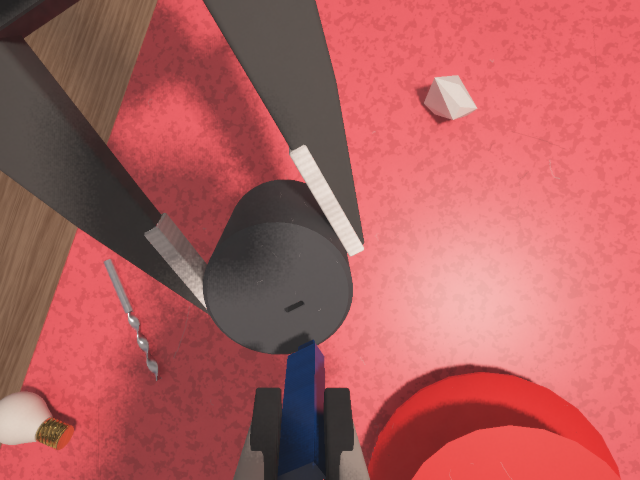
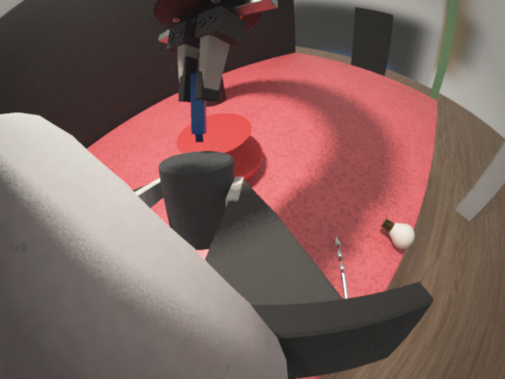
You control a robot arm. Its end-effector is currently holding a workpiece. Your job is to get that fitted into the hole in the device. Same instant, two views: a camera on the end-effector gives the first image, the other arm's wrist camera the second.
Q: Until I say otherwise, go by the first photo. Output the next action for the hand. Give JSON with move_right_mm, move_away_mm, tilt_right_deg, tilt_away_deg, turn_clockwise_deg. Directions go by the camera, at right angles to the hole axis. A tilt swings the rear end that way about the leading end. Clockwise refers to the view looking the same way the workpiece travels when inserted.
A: {"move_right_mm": -3.8, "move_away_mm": -7.9, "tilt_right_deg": 1, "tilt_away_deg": -1, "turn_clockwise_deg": 1}

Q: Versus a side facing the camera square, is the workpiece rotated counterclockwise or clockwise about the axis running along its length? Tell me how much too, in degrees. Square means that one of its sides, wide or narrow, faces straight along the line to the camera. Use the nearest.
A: 32 degrees counterclockwise

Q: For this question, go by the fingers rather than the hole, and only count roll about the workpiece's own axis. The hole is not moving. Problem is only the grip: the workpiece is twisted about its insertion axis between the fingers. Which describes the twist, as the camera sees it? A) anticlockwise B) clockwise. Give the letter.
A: A
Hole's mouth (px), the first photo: [294, 307]
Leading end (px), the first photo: [306, 343]
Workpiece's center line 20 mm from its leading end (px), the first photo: [304, 394]
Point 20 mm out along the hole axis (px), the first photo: [292, 348]
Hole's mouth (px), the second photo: [195, 156]
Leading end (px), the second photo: [199, 142]
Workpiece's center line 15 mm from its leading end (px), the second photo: [198, 118]
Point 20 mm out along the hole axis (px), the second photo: [192, 122]
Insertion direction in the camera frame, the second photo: [0.00, 0.92, 0.40]
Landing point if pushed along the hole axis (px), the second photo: [200, 152]
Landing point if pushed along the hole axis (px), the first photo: [306, 330]

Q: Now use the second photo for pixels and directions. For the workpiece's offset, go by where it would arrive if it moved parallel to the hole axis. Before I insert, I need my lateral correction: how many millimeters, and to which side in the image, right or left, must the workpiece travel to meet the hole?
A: 3.3 mm, left

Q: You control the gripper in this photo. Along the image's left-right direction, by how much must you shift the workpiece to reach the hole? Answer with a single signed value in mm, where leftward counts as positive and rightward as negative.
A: +3.3 mm

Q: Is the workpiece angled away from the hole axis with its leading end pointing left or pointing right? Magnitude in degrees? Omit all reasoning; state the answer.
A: 1 degree left
